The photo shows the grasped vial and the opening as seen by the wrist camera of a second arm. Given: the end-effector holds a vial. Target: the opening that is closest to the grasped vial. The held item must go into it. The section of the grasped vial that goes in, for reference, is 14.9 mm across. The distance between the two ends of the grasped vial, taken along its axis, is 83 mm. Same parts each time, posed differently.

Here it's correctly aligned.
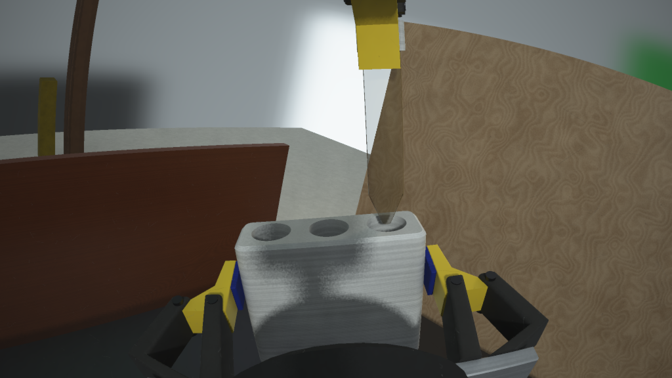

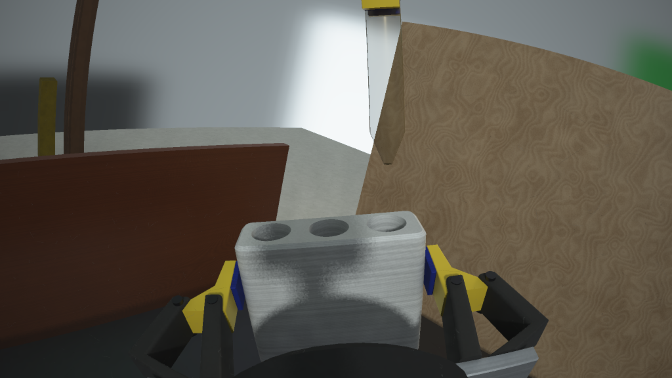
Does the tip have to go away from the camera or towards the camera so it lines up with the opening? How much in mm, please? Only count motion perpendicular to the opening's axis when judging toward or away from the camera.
6.3 mm towards

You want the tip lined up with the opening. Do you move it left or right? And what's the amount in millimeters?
1.0 mm left
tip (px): (387, 163)
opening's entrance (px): (386, 222)
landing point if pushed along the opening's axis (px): (388, 216)

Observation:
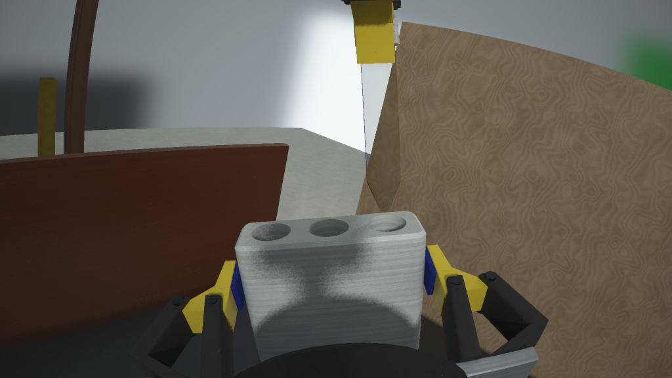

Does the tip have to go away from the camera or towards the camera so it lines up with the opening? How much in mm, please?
5.7 mm towards

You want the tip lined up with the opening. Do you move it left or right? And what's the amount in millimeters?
0.7 mm right
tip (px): (384, 210)
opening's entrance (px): (386, 222)
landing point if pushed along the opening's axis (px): (384, 217)

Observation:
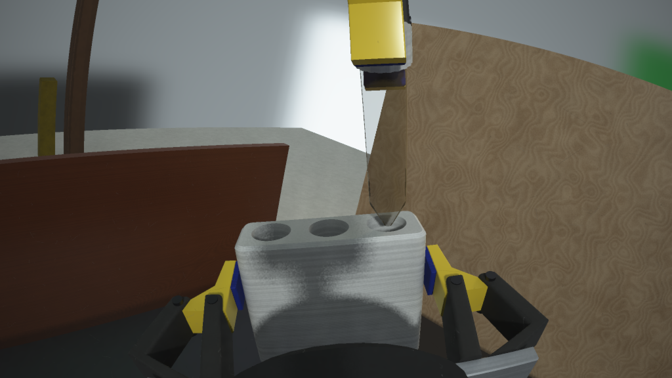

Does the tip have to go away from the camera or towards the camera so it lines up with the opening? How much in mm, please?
2.1 mm away

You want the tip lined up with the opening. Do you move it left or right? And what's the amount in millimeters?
0.7 mm left
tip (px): (388, 223)
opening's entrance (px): (386, 222)
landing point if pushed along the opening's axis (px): (388, 224)

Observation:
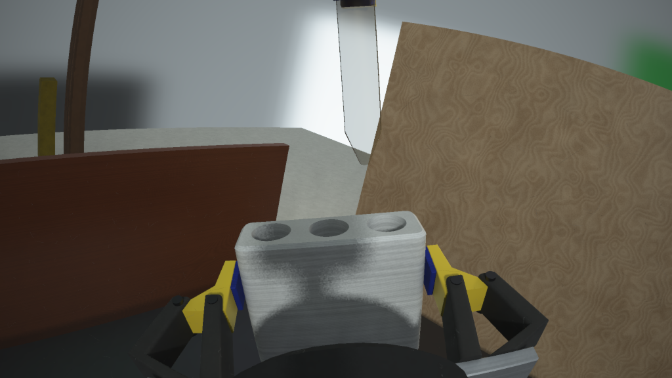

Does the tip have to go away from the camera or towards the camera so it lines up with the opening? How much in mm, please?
0.9 mm towards

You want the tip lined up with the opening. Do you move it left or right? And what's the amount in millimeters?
8.4 mm right
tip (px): (364, 163)
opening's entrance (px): (386, 222)
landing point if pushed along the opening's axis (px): (367, 222)

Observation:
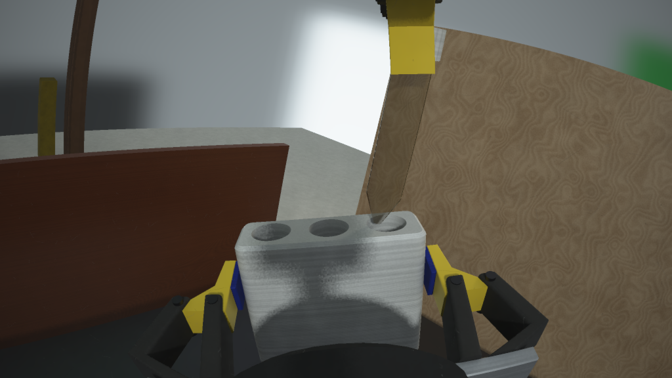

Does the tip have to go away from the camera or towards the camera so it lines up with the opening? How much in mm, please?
0.1 mm towards

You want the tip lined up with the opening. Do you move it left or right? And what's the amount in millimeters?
4.0 mm right
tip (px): (377, 221)
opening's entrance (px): (386, 222)
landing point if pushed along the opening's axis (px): (377, 223)

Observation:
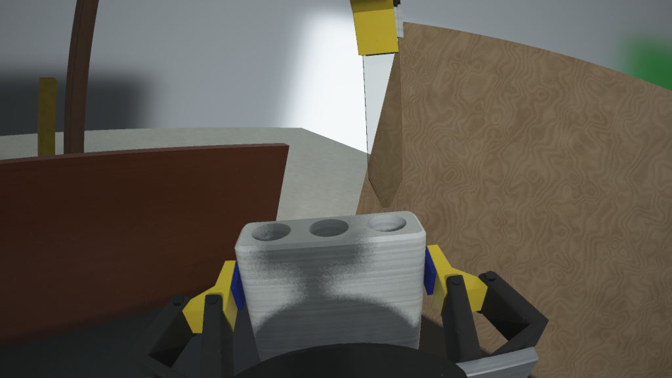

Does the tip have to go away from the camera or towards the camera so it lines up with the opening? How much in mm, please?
5.3 mm towards

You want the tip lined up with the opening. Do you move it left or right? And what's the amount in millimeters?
0.1 mm right
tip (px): (386, 206)
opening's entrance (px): (386, 222)
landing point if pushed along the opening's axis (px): (386, 217)

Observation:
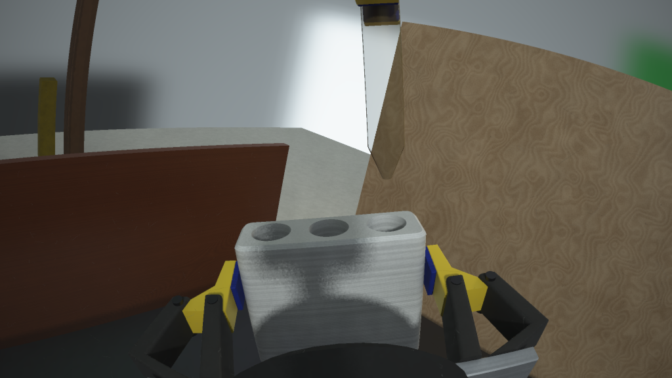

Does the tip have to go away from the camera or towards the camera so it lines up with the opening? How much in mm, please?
1.1 mm away

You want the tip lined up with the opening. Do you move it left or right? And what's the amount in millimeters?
0.5 mm left
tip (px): (387, 178)
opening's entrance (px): (386, 222)
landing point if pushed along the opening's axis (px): (387, 223)
